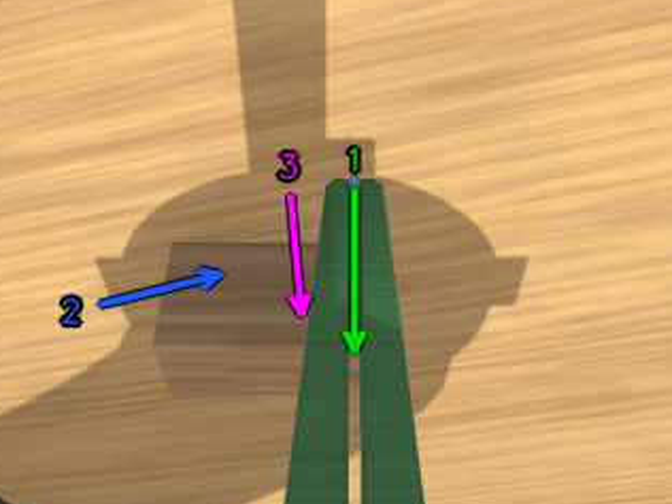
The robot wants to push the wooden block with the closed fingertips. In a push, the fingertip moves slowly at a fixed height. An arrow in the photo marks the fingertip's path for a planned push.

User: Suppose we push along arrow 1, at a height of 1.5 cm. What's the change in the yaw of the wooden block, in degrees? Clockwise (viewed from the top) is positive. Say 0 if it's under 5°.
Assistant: 47
